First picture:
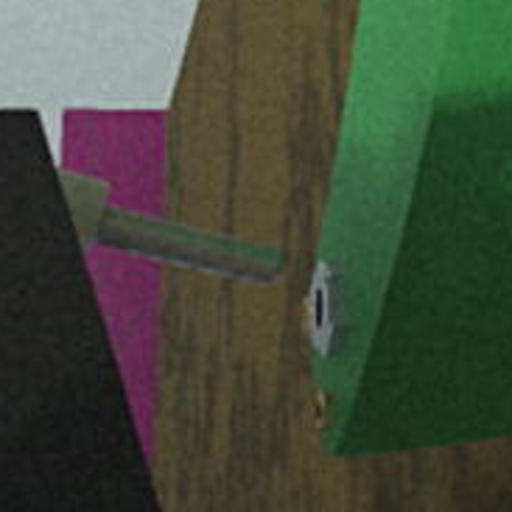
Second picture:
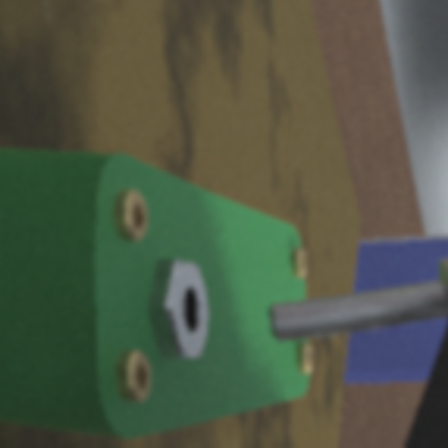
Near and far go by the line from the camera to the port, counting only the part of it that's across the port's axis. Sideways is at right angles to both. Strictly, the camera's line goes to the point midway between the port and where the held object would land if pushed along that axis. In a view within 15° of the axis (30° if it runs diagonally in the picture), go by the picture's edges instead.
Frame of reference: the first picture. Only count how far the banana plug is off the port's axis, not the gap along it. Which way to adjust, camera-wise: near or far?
Far.
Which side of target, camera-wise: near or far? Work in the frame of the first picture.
Near.
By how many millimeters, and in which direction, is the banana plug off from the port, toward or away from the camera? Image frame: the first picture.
6.9 mm toward the camera
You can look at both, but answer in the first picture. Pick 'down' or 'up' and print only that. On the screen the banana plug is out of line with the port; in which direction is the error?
up
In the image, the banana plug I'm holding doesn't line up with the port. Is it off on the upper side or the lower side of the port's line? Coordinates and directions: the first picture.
upper
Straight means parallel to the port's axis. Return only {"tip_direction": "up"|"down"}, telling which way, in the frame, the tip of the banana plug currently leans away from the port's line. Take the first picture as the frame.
{"tip_direction": "down"}
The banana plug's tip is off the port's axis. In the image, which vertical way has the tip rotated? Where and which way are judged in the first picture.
Down
